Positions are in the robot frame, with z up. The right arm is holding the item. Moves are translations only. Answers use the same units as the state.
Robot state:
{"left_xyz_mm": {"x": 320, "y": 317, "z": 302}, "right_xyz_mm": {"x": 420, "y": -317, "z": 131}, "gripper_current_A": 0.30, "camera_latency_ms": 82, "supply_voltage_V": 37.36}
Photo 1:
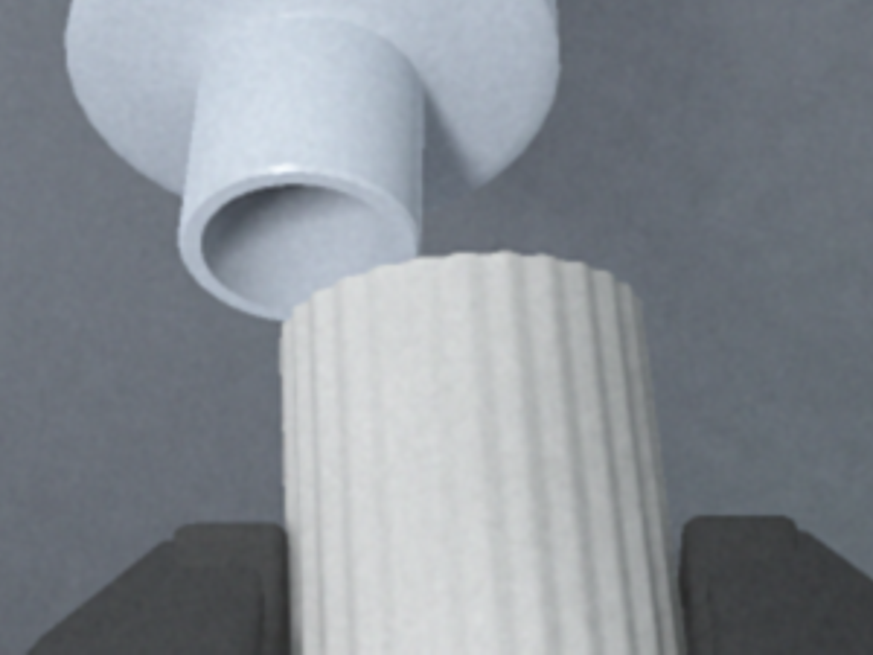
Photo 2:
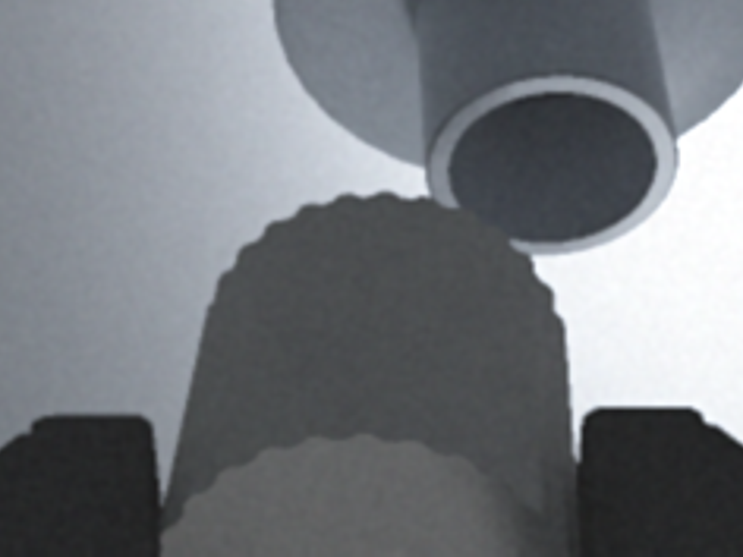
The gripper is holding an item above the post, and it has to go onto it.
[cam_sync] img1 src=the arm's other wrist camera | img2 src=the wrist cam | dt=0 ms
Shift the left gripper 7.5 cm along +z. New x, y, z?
{"x": 320, "y": 317, "z": 377}
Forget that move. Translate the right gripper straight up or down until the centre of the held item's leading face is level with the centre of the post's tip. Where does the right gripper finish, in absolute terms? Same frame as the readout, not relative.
{"x": 420, "y": -317, "z": 120}
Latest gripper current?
0.30 A
